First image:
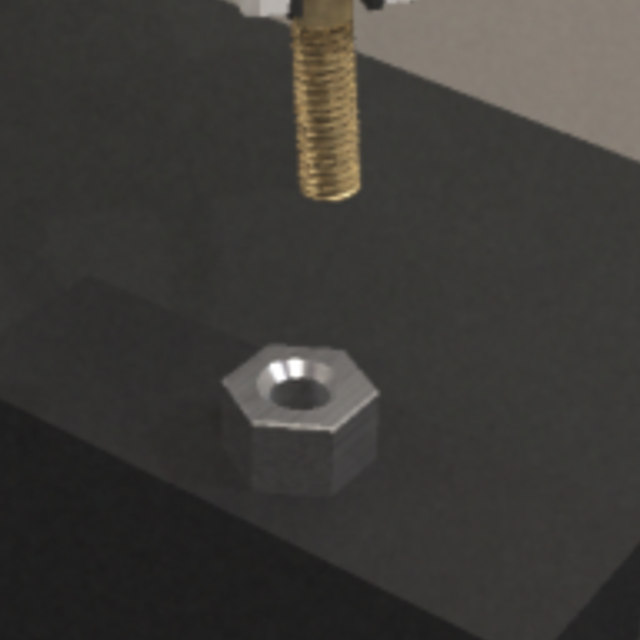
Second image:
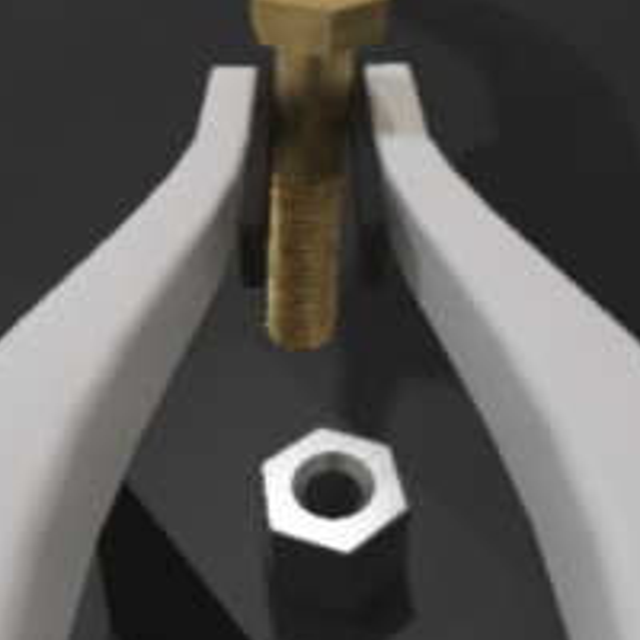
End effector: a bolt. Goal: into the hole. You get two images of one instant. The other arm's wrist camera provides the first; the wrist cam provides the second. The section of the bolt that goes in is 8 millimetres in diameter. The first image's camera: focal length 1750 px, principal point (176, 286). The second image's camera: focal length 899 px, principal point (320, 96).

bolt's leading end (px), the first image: (329, 188)
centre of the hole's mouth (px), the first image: (300, 384)
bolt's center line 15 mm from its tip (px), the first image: (324, 82)
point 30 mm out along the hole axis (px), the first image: (305, 194)
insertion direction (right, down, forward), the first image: [0.02, 0.84, 0.54]
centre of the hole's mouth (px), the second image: (332, 484)
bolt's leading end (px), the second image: (300, 328)
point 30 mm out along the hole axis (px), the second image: (332, 309)
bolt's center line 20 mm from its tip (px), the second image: (307, 192)
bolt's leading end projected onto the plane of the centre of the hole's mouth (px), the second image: (303, 499)
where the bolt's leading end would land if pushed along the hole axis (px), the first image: (323, 370)
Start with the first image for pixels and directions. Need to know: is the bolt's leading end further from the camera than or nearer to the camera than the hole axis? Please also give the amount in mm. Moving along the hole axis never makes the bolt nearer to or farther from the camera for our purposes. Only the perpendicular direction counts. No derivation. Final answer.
3.4 mm further
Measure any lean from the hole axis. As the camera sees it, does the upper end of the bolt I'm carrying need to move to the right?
Yes
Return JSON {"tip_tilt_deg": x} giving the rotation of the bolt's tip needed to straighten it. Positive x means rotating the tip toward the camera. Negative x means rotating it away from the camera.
{"tip_tilt_deg": -2}
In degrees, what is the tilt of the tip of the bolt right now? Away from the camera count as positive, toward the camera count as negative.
-2°
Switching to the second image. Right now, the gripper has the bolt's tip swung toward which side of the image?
Left
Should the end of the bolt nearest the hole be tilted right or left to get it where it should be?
right
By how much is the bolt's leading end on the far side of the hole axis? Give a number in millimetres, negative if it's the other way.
-2.4
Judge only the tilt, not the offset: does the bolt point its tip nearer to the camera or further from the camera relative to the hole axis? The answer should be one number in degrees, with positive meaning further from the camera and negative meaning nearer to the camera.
3
